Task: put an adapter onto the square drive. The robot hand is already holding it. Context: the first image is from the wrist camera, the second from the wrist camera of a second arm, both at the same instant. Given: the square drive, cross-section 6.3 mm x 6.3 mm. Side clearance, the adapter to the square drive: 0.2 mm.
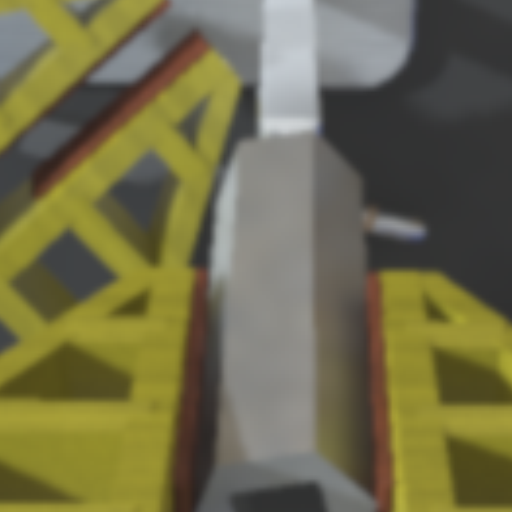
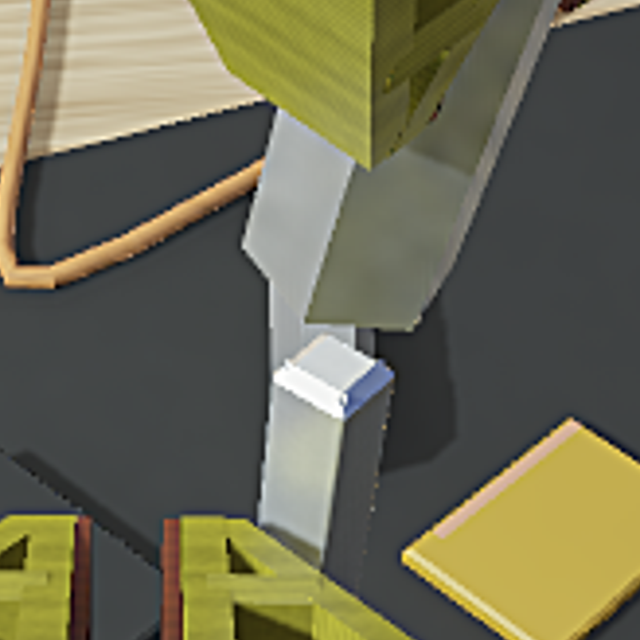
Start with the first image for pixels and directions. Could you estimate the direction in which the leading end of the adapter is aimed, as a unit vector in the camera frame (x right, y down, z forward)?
[-0.04, -0.56, 0.83]
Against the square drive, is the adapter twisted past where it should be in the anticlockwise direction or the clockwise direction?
anticlockwise
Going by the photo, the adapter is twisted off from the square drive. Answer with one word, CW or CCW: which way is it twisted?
CCW
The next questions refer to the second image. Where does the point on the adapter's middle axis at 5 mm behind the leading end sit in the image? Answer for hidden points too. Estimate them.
(366, 204)
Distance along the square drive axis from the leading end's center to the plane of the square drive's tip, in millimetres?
9.4 mm
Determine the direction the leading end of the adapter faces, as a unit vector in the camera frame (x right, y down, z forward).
[-0.18, 0.59, 0.79]
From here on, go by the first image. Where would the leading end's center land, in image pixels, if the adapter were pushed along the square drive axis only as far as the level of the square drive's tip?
(289, 150)
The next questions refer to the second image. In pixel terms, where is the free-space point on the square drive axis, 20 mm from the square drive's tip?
(368, 124)
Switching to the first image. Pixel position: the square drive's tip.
(289, 151)
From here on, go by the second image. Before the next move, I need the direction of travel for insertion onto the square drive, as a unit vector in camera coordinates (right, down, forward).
[-0.06, 0.68, 0.73]
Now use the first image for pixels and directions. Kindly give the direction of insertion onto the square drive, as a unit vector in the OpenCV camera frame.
[-0.06, -0.42, 0.91]
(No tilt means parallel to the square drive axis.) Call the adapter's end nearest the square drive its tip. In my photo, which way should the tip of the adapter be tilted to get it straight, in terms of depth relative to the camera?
Away from the camera
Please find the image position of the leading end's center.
(289, 187)
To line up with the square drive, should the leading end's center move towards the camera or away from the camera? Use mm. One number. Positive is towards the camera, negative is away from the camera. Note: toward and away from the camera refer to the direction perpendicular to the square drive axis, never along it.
-0.1
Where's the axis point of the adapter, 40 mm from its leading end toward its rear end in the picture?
(283, 477)
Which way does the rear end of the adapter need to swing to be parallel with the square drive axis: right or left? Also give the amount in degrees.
Right, 0.7 degrees
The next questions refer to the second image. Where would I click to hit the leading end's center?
(347, 258)
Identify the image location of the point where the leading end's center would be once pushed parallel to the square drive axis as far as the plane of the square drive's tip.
(333, 363)
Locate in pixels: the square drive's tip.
(335, 364)
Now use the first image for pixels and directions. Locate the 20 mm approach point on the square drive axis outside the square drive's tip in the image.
(290, 234)
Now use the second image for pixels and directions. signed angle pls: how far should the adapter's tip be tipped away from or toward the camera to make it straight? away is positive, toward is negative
-5.4°
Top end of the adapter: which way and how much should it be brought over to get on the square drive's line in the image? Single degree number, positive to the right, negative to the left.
-7.8°
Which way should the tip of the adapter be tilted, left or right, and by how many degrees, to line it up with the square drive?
Right, 7.8 degrees
